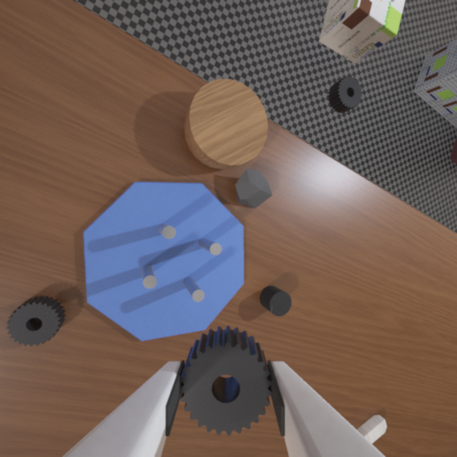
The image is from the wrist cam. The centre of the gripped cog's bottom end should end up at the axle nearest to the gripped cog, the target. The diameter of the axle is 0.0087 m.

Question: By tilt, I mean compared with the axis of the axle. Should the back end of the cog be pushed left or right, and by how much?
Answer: Right, 20°
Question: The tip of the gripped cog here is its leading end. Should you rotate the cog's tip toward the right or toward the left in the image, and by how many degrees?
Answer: Toward the left, 20°
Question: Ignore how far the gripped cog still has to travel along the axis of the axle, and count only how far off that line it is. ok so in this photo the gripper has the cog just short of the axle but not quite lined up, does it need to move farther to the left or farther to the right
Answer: farther to the right
